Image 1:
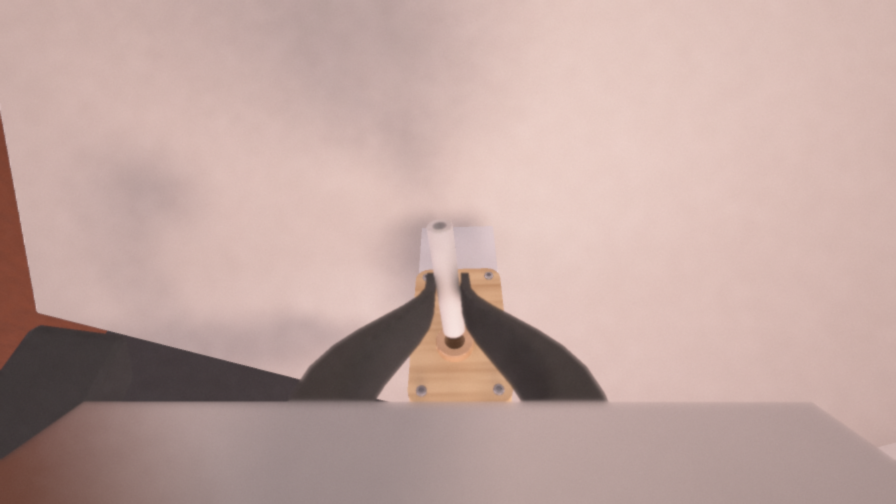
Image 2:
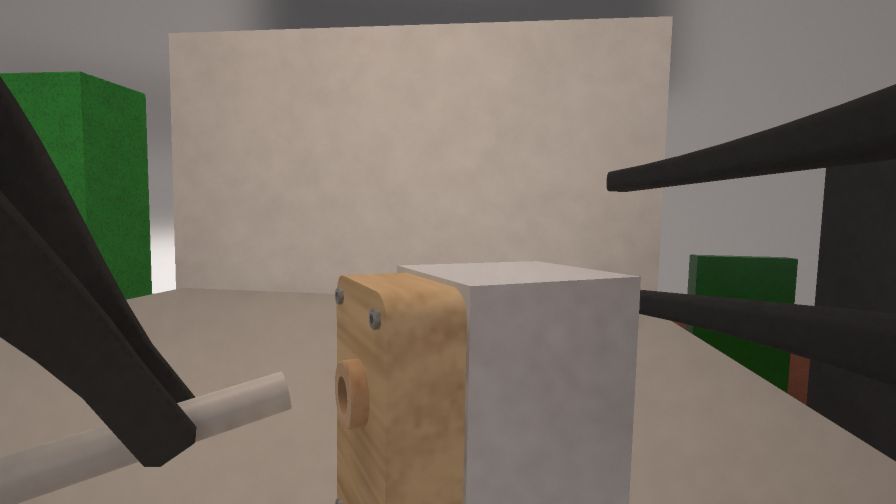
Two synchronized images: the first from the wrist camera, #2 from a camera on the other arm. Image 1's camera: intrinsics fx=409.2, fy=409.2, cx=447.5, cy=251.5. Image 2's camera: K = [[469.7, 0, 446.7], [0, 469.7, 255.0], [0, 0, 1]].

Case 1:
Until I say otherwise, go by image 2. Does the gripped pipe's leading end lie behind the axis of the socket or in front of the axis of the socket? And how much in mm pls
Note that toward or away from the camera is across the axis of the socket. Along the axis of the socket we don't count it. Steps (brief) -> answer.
Image 2: leading end at (285, 390), socket at (342, 395)
Image 1: leading end at (454, 329), socket at (454, 340)
Let g be the gap along the axis, d the offset away from image 2's camera, and s the offset downward in image 2
s ≈ -2.8 mm
In image 2 it looks 11.8 mm out along the axis: 0.97 g + 0.23 d = 11.8
In image 1 it looks 0.0 mm across the axis (right is positive): 0.95 d - 0.32 s = 0.0
Solving: g = 12.4 mm, d = -0.9 mm
Answer: 0.9 mm in front
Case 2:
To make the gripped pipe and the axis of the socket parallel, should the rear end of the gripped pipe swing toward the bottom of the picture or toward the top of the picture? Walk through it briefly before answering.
Leading end at (285, 390)
30 mm back along its center line: (121, 443)
If it were straight, that would be at (118, 413)
The difference has a component of 30.4 px toward the bottom of the picture
At about 5.62 px/mm, that's 30.4 / 5.62 = 5.4 mm
Its rear end leans asin(5.4 / 30) = 10° that way, so its leading end points toward the top of the picture
Answer: up
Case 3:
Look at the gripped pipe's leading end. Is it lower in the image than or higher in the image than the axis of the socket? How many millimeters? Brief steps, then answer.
Leading end at (285, 390), socket at (342, 395)
Gap along the axis ≈ 12.3 mm
Pushed straight in, it lands at (342, 382)
Its miss has a component of 12.8 px toward the top of the picture
Scale that way ≈ 4.52 px/mm
Offset = 12.8 / 4.52 = 2.8 mm
Answer: 2.8 mm higher
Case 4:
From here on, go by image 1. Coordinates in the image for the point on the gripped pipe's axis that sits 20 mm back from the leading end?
(448, 290)
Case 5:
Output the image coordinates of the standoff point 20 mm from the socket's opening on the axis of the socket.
(452, 311)
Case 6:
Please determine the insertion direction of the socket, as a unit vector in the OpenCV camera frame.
[0.04, 0.70, 0.71]
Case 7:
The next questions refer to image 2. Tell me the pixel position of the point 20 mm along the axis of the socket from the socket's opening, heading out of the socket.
(247, 409)
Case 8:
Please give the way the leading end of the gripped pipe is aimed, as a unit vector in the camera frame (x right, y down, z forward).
[0.85, -0.19, 0.48]
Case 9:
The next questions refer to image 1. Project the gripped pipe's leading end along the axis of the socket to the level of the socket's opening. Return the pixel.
(455, 346)
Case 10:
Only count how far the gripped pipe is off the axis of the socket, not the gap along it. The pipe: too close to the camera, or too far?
Too close
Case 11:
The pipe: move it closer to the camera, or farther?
Farther
